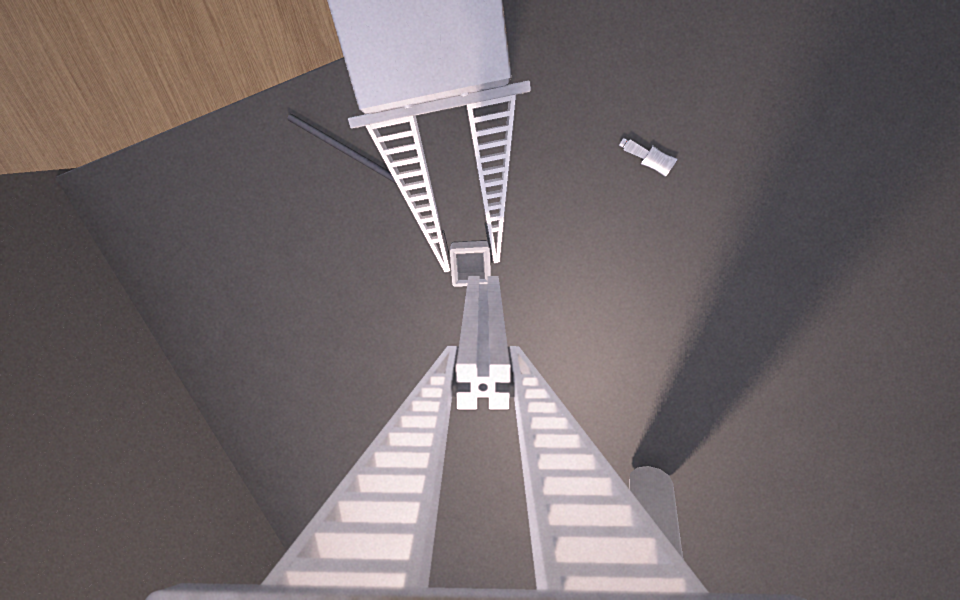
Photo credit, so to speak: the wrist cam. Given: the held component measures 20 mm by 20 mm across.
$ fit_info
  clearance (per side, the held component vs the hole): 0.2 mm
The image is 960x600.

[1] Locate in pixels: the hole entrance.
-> [470, 267]
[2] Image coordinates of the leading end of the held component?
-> [483, 290]
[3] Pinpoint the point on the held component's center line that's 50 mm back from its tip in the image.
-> [483, 320]
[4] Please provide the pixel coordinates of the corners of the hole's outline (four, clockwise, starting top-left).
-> [455, 254], [483, 252], [485, 279], [457, 281]
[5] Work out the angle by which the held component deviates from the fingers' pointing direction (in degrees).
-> 0°
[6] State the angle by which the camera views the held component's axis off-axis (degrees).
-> 19°
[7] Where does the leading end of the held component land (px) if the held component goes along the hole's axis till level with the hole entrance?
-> [481, 278]
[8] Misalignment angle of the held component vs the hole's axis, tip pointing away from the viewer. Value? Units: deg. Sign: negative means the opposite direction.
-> 1
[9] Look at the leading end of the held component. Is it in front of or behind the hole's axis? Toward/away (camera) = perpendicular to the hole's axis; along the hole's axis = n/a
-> Behind
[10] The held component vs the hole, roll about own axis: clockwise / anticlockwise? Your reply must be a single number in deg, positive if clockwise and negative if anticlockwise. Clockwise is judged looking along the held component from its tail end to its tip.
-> 3
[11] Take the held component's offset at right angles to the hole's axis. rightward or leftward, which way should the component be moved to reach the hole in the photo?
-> leftward
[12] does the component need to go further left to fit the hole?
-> yes
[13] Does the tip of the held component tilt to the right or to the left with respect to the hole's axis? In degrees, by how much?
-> Right, 3°
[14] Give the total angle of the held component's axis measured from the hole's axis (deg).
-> 3°
